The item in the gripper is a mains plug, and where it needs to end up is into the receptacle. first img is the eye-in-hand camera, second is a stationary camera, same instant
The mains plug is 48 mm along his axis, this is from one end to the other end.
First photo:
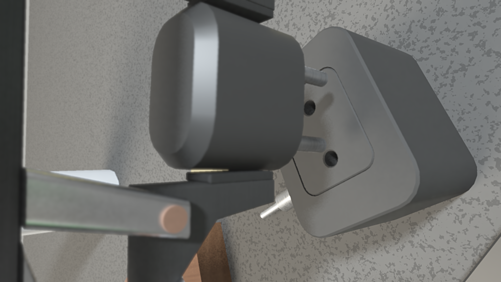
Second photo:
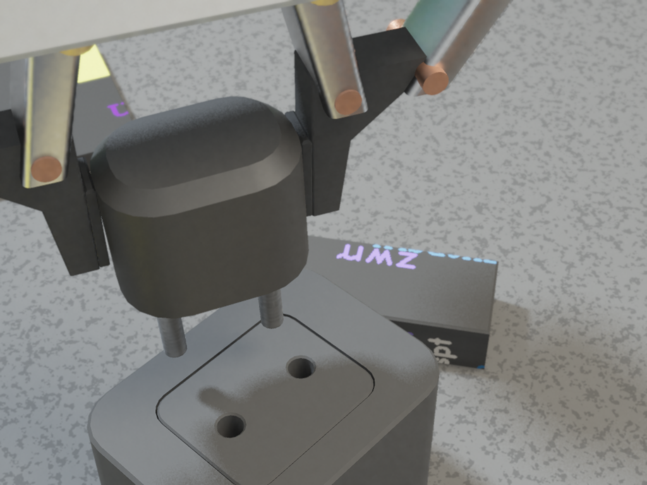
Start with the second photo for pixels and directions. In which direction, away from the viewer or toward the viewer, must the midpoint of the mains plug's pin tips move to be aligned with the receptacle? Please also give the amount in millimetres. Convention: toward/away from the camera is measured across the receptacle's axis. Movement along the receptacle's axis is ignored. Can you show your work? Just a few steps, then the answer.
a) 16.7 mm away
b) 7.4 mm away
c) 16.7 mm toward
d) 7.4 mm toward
The second photo: leading end at (224, 335), receptacle at (266, 395)
The first photo: leading end at (322, 112), receptacle at (319, 132)
Let g be the gap along the axis, d the offset away from the second photo's camera, and s the offset to the right in the second photo
s ≈ -7.0 mm
In the second photo it looks 11.7 mm out along the axis: 0.61 g + 0.79 d + 0.02 s = 11.7
In the first photo it looks -0.5 mm out along the axis: 0.62 g - 0.78 d + 0.12 s = -0.5
Solving: g = 9.8 mm, d = 7.4 mm
Final answer: d
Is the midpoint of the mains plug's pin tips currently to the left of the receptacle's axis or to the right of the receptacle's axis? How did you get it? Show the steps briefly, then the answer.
Leading end at (224, 335), receptacle at (266, 395)
Gap along the axis ≈ 9.8 mm
Pushed straight in, it lands at (227, 368)
Its miss has a component of 36.3 px to the left
Scale that way ≈ 5.2 px/mm
Offset = 36.3 / 5.2 = 7.0 mm
Final answer: left
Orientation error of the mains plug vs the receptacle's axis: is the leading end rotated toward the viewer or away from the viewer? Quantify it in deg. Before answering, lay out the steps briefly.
Leading end at (224, 335)
30 mm back along its center line: (206, 222)
If it were straight, that would be at (213, 220)
The difference has a component of 1.7 px toward the viewer
At about 4.02 px/mm, that's 1.7 / 4.02 = 0.4 mm
Its back end leans asin(0.4 / 30) = 1° that way, so its leading end points away from the viewer
Final answer: away, 1°
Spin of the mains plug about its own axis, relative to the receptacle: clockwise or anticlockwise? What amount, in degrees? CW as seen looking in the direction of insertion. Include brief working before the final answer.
Across its leading end, its midline runs from (165, 353) to (282, 318)
Matched to the receptacle, that would run from (178, 372) to (267, 301)
So it's rolled about 27° clockwise
Final answer: clockwise, 27°
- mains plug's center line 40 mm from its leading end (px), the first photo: (204, 91)
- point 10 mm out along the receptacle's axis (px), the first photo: (298, 131)
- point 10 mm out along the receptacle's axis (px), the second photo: (264, 361)
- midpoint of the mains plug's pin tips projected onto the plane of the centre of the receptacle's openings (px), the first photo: (342, 114)
